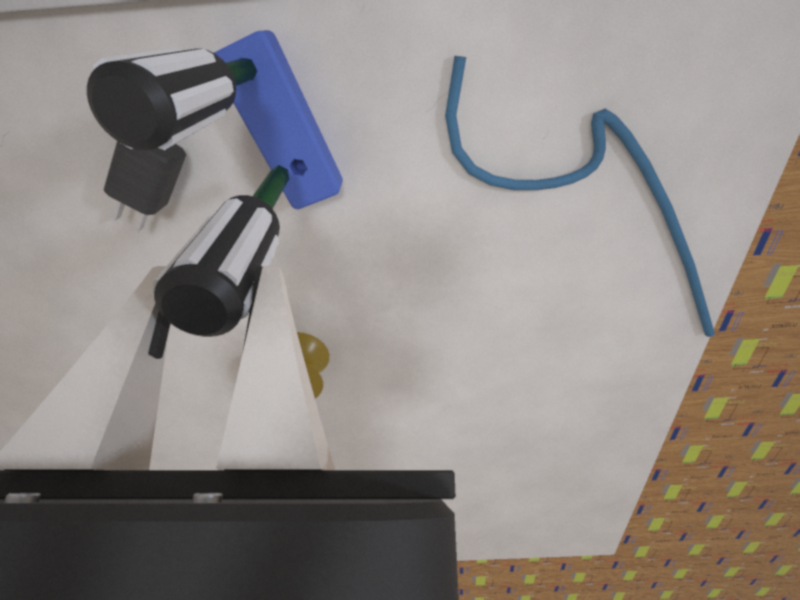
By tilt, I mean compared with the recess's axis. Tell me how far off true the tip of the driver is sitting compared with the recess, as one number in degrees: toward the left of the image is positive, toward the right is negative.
3°

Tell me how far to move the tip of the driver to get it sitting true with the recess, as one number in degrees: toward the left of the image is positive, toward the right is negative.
-3°

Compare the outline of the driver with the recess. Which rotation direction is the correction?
Counterclockwise

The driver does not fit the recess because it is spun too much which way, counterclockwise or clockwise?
clockwise

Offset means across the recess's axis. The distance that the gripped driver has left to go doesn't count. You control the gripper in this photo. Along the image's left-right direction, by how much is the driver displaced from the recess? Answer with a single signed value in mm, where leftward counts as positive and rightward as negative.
+3.9 mm

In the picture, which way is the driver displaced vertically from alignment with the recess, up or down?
Up
